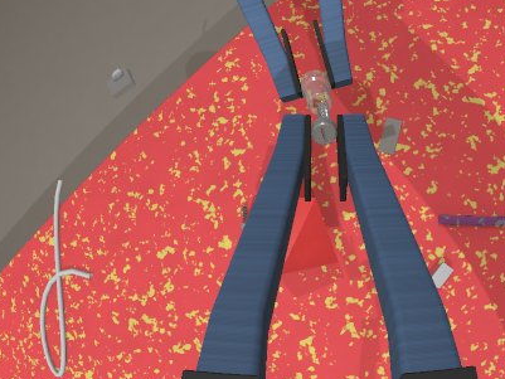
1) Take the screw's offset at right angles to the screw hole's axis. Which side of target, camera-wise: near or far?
Near.

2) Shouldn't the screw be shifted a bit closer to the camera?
No

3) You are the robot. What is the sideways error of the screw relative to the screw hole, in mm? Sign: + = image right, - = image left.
+1.0 mm

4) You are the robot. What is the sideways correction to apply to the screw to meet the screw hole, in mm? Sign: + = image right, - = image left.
-1.0 mm

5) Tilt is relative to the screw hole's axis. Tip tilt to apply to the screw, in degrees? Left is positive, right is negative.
+5°

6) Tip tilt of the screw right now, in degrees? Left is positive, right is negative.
-5°

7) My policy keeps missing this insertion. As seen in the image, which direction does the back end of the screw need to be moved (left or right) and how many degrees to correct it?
Right, 5 degrees
